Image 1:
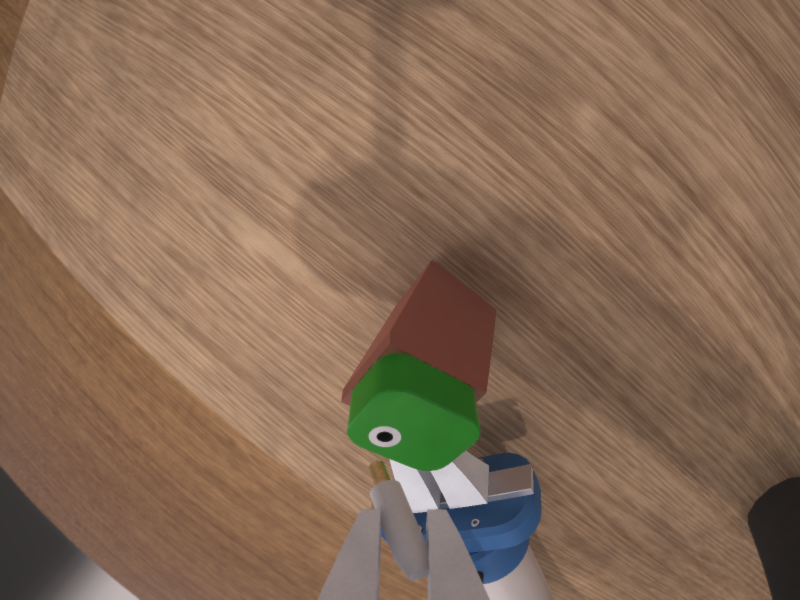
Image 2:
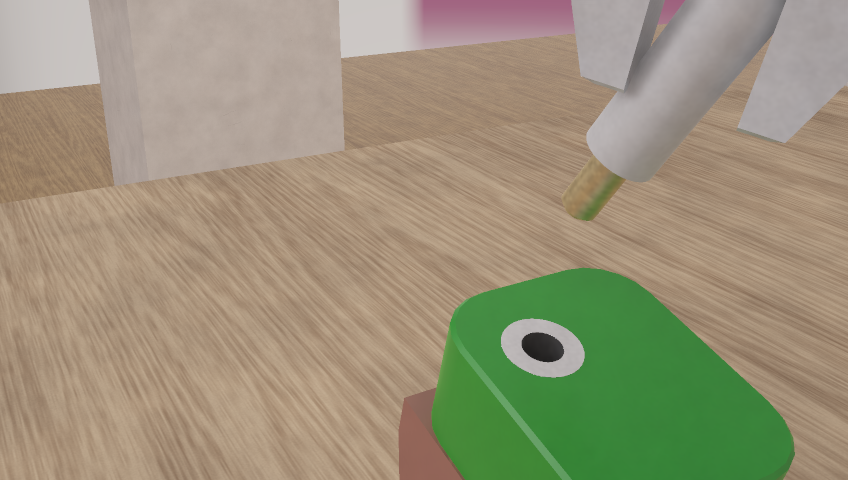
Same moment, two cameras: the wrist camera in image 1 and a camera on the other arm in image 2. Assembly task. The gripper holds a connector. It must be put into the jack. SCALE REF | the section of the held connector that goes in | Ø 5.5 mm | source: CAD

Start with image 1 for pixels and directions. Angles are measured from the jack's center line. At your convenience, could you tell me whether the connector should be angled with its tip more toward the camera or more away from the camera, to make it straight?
Toward

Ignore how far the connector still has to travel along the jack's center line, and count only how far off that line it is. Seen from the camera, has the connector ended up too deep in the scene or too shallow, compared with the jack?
Too shallow

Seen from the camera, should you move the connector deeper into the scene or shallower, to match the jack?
Deeper

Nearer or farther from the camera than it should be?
nearer

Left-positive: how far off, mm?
3 mm

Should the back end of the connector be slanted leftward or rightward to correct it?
It should be slanted leftward.

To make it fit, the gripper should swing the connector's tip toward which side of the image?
Right
